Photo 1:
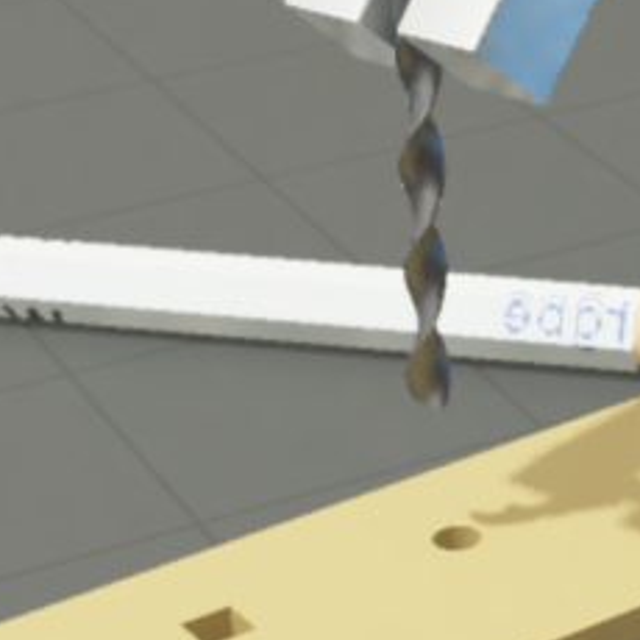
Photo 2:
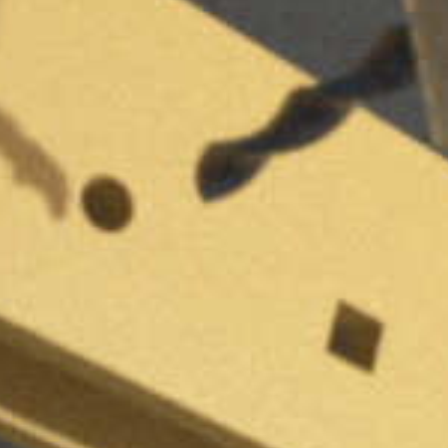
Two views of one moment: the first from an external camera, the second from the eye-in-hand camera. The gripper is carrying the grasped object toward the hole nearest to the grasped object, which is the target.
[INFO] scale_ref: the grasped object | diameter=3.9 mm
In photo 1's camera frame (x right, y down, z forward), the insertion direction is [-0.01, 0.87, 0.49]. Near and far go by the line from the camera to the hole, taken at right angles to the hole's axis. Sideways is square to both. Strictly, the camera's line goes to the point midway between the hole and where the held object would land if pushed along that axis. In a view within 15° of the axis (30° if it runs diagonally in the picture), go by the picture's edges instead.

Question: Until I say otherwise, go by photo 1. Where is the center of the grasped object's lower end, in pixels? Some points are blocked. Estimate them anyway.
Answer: (428, 399)
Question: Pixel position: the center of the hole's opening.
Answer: (456, 538)
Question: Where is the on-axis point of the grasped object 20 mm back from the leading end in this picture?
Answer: (422, 191)
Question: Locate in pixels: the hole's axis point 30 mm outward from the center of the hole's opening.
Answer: (434, 229)
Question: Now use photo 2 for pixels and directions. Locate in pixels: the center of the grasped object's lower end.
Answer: (205, 178)
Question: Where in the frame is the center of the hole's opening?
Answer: (107, 203)
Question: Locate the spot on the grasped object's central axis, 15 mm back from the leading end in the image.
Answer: (334, 97)
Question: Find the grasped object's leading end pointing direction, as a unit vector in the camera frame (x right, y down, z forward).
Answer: [-0.68, 0.38, 0.63]
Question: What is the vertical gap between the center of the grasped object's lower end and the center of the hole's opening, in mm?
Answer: 13
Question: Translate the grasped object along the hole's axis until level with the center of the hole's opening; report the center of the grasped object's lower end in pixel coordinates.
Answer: (105, 231)
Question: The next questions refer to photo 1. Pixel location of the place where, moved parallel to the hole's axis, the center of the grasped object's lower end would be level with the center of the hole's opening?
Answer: (438, 530)
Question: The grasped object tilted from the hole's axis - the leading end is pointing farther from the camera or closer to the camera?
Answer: Farther
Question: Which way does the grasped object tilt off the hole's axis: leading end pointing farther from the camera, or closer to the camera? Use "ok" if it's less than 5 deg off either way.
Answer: ok
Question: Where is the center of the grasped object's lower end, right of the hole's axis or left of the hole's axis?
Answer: Left
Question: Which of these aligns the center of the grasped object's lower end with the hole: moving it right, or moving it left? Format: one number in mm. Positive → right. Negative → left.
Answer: 2
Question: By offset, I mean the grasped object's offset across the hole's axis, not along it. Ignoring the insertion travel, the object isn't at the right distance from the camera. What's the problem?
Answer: It's too far from the camera.
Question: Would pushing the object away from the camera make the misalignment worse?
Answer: Yes
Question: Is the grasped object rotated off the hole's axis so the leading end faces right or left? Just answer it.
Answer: Left
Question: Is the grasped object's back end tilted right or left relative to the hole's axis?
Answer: Right
